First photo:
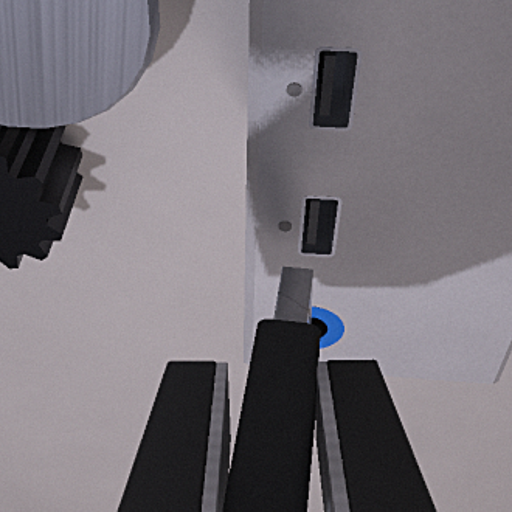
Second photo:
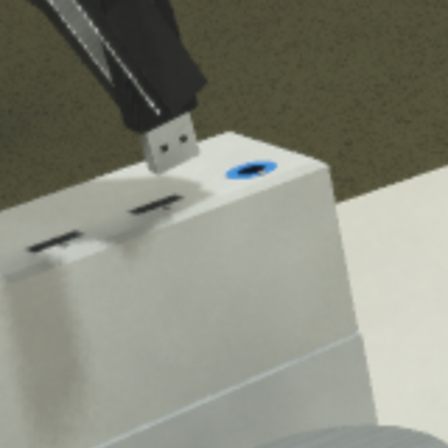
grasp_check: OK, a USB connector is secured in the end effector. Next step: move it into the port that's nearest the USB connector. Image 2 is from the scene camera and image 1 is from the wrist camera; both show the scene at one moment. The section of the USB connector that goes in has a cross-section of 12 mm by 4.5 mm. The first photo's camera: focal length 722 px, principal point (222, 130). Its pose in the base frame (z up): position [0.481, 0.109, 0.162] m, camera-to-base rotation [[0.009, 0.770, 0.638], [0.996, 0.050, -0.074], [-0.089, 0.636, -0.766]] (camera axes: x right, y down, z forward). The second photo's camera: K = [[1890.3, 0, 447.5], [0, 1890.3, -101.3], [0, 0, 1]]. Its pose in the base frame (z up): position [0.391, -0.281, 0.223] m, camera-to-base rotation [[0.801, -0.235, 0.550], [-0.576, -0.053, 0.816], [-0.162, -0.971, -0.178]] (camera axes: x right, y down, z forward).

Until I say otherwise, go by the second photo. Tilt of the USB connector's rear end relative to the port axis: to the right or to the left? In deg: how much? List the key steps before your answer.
Leading end at (174, 163)
10 mm back along its center line: (164, 124)
If it were straight, that would be at (166, 122)
The difference has a component of 2.8 px to the left
At about 4.36 px/mm, that's 2.8 / 4.36 = 0.6 mm
Its rear end leans asin(0.6 / 10) = 3° that way, so its leading end points to the right
Answer: 3° left

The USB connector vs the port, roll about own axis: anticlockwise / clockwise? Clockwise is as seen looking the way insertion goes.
Anticlockwise

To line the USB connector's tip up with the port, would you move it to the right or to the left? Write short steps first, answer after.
Leading end at (174, 163), port at (156, 204)
Gap along the axis ≈ 9.1 mm
Pushed straight in, it lands at (182, 199)
Its miss has a component of 26.5 px to the right
Scale that way ≈ 4.33 px/mm
Offset = 26.5 / 4.33 = 6.1 mm
Answer: Left

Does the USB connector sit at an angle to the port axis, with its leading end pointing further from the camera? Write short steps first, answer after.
If it were straight, the USB connector would be seen about 74° from end-on
It's seen about 66° from end-on
Its rear end leans 74 - 66 = 8° nearer to the camera, so its leading end points further from the camera
Answer: Yes
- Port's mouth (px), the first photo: (319, 227)
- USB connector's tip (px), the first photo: (297, 296)
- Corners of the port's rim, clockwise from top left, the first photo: (306, 197), (338, 199), (331, 254), (300, 252)
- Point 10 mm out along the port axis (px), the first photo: (319, 279)
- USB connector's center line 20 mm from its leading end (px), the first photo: (281, 412)
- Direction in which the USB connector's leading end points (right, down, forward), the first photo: [0.18, -0.54, 0.82]
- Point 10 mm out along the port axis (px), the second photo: (148, 164)
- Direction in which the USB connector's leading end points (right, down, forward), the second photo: [0.20, 0.93, 0.31]
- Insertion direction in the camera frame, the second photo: [0.16, 0.97, 0.18]
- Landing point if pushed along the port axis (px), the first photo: (297, 249)
